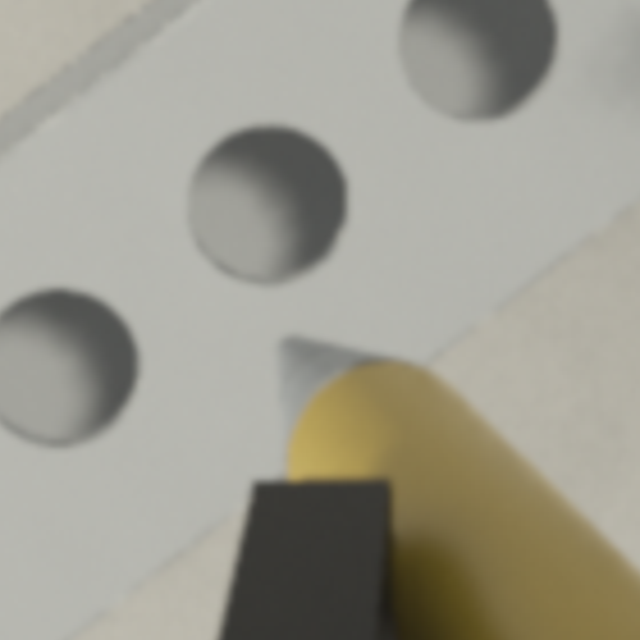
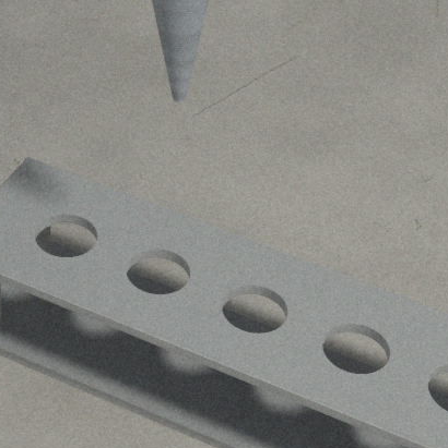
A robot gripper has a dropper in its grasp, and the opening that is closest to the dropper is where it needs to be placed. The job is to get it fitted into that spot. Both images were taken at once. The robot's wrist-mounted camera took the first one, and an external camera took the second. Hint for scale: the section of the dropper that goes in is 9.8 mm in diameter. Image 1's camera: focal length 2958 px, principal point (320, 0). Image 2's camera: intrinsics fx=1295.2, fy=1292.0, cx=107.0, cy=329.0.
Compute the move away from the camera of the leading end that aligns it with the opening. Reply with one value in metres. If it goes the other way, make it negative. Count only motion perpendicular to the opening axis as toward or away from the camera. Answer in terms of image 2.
-0.0005
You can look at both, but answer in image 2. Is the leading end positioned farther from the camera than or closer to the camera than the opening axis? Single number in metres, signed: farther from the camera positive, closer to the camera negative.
0.0005
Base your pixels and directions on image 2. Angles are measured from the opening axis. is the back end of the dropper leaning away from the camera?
yes
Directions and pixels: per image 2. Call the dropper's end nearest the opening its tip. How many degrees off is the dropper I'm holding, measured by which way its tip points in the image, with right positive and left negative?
4°
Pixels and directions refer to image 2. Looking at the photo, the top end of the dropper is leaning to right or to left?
left
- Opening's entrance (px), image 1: (268, 205)
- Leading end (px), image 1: (292, 351)
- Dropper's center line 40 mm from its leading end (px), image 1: (493, 585)
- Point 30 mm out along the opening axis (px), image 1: (286, 306)
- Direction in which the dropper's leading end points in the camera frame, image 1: [-0.23, -0.14, 0.96]
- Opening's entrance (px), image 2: (158, 271)
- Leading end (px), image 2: (179, 99)
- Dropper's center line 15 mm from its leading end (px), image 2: (180, 7)
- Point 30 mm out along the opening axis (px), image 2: (170, 137)
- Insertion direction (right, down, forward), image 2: [-0.04, 0.68, 0.74]
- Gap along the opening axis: 0.0372 m
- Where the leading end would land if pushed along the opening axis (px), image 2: (162, 269)
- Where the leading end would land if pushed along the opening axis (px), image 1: (269, 218)
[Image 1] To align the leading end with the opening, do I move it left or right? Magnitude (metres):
0.0000 m
